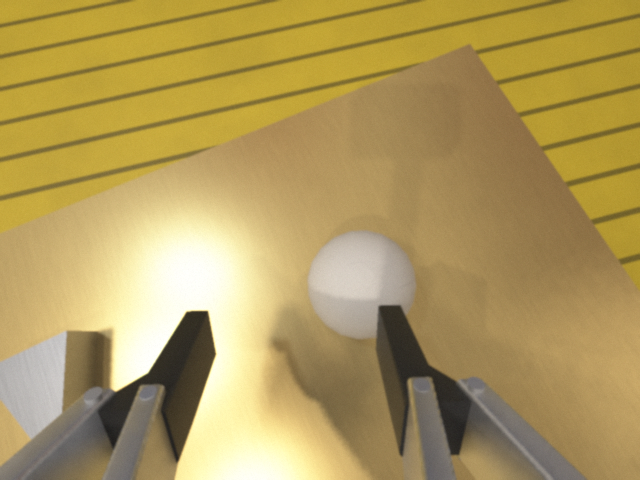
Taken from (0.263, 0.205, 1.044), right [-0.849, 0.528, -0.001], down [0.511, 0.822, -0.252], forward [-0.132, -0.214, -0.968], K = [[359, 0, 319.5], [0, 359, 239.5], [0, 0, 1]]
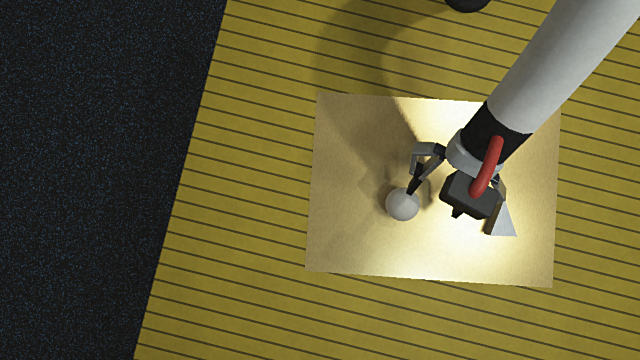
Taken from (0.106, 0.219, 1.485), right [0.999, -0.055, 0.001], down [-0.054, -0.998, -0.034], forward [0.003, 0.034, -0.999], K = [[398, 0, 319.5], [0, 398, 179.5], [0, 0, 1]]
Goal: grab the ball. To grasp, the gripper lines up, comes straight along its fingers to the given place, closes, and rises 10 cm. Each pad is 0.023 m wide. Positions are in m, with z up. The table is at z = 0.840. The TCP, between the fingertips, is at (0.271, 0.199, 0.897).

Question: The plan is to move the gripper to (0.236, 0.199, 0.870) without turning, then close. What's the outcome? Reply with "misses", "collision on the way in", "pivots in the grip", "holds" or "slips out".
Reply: holds

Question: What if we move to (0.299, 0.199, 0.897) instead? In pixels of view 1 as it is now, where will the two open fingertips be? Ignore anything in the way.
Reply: (149, 371) and (318, 367)

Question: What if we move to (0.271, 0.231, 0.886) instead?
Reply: (257, 401) and (416, 397)

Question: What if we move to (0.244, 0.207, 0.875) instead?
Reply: (288, 315) and (429, 312)
